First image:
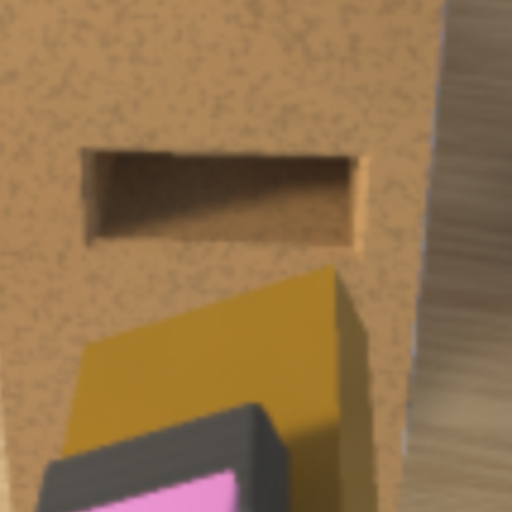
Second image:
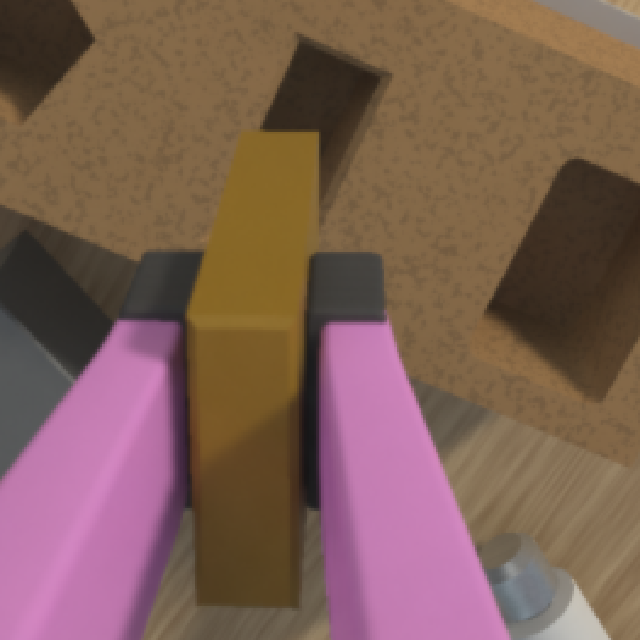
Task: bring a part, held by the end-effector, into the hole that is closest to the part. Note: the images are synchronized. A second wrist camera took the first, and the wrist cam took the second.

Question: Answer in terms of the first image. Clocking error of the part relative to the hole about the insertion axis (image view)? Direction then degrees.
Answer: CCW 24 deg
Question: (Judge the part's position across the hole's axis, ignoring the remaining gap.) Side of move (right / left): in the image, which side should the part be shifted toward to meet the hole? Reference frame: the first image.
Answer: Left
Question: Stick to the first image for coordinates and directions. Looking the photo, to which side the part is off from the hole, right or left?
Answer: Right
